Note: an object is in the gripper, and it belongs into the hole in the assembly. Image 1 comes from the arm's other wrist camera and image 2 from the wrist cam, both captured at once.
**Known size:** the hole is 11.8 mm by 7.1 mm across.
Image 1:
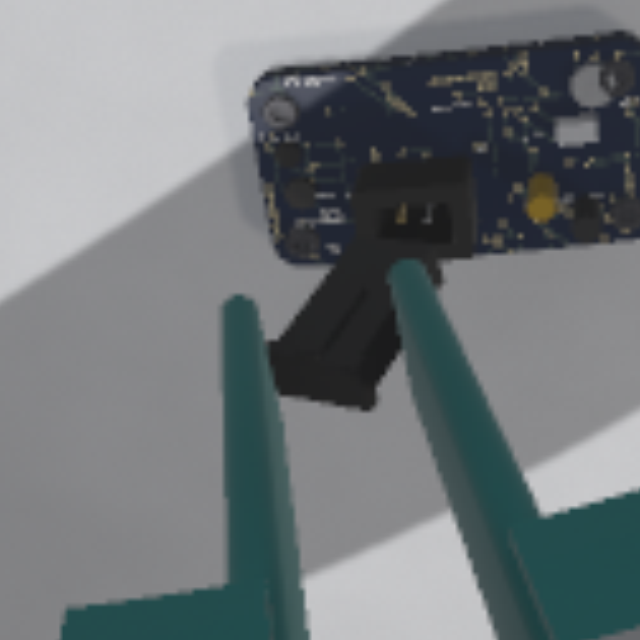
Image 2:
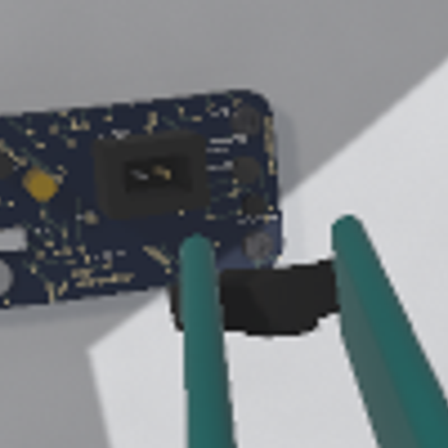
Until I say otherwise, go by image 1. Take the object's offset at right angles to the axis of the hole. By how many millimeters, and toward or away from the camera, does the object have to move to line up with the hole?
14 mm away from the camera.
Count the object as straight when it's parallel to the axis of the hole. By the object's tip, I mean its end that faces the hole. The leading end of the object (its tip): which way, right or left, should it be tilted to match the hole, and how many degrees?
Left, 16°
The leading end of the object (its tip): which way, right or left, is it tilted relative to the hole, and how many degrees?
Right, 16°
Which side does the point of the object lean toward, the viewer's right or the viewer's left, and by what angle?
The viewer's right, 16°
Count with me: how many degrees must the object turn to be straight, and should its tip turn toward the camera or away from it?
17 degrees, away from the camera.
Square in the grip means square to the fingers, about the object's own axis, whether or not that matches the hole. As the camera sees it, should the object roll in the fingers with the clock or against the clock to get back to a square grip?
with the clock
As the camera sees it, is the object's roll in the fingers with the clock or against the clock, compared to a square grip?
against the clock
